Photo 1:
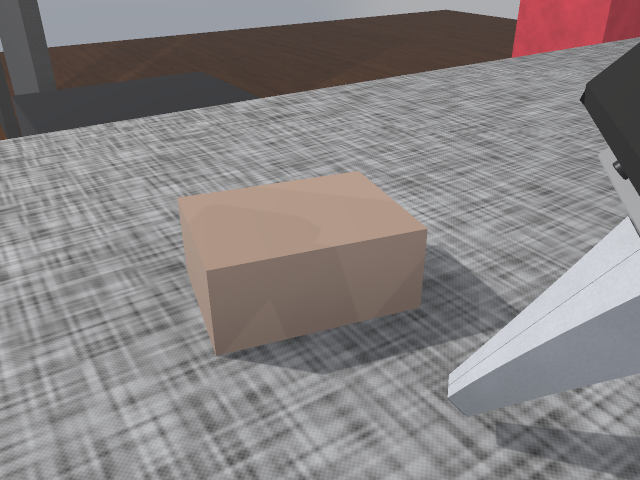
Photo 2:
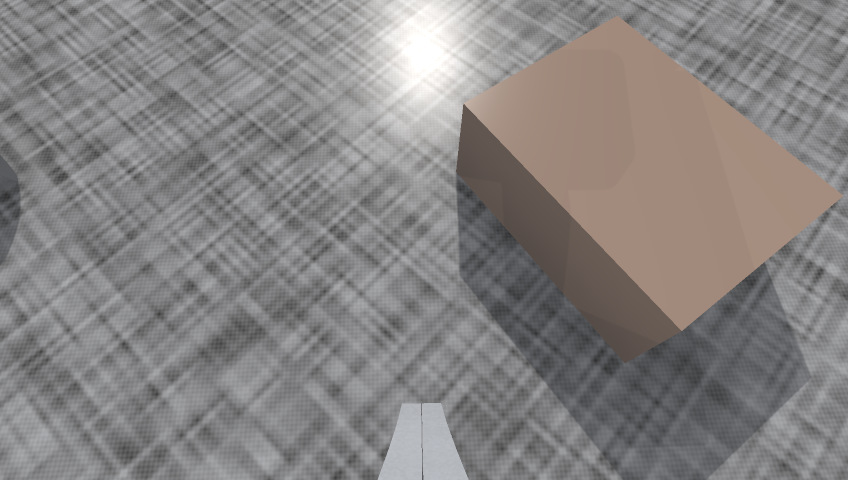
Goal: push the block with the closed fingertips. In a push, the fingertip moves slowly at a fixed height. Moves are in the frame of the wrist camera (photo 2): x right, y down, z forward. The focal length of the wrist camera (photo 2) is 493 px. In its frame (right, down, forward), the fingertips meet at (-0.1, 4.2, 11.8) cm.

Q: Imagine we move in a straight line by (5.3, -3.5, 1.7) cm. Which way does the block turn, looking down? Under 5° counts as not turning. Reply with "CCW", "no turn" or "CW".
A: CCW

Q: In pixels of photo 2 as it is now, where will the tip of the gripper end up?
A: (616, 264)

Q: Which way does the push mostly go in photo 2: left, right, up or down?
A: right

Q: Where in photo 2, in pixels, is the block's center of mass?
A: (621, 182)

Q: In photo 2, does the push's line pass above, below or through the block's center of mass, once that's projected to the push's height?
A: Below it
